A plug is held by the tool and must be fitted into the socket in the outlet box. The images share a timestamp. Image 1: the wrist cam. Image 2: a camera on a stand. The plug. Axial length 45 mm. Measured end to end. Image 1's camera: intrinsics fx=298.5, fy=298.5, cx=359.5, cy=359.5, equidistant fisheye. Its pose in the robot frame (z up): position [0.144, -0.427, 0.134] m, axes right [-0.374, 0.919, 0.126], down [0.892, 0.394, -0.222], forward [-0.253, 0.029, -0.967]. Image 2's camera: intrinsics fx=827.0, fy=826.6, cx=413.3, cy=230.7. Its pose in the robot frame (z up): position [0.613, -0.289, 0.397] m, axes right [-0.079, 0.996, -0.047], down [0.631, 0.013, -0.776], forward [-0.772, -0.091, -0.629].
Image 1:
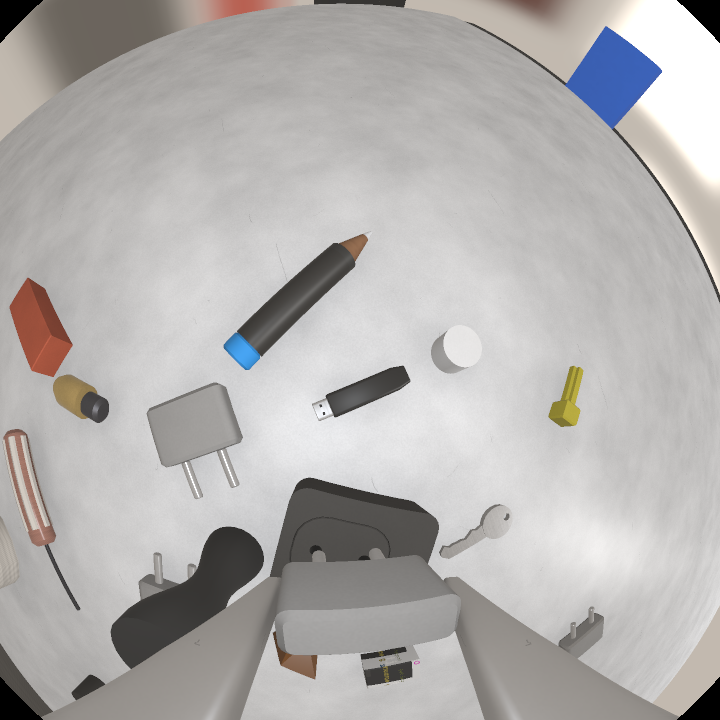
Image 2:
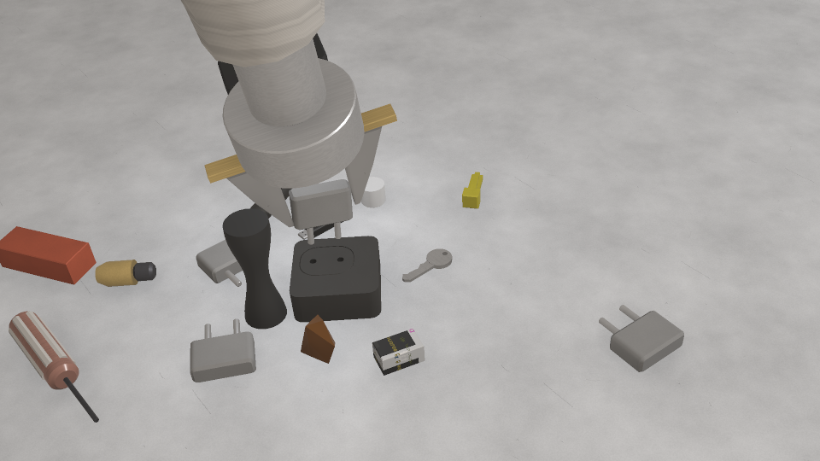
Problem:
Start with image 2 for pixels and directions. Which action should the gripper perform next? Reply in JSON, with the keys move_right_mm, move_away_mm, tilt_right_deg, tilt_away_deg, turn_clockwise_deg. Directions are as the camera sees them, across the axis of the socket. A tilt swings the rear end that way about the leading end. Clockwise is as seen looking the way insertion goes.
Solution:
{"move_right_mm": -0.7, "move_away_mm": -6.5, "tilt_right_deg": -2, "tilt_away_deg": 0, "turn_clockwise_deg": 15}
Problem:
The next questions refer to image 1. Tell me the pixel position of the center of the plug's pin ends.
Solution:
[347, 554]
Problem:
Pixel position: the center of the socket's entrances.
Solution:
[340, 556]
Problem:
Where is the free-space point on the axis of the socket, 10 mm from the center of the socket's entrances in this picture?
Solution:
[342, 567]
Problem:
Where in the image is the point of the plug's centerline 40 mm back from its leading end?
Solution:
[370, 623]
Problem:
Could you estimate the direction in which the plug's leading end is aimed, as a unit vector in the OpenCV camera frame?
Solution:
[-0.16, 0.21, 0.96]
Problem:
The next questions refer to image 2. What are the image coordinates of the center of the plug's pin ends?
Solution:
[324, 240]
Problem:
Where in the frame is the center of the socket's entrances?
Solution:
[326, 260]
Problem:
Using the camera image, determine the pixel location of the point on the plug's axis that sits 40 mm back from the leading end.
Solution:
[320, 193]
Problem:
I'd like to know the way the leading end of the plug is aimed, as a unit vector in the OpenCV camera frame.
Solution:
[0.01, 0.78, 0.63]
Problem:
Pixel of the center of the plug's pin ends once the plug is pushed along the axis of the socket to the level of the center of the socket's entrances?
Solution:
[326, 254]
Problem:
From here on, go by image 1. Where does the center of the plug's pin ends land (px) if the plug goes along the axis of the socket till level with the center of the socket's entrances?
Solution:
[344, 541]
